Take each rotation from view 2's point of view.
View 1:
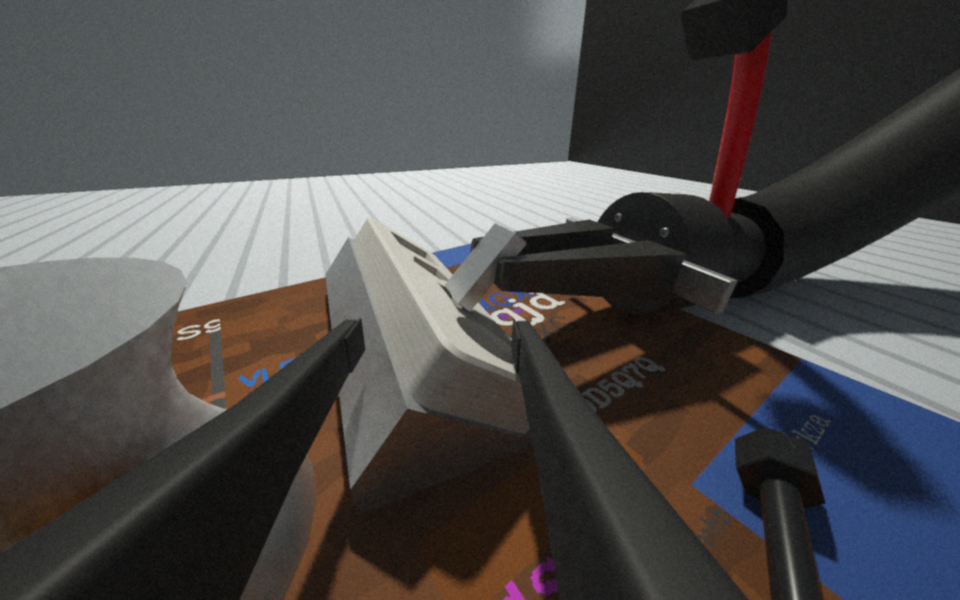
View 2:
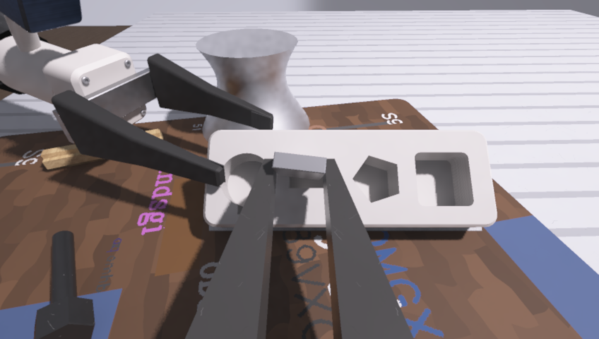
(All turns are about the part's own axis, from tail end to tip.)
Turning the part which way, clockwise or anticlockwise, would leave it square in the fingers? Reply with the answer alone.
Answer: Anticlockwise

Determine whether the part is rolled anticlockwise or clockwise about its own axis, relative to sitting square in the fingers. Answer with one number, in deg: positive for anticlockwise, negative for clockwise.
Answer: -6.7
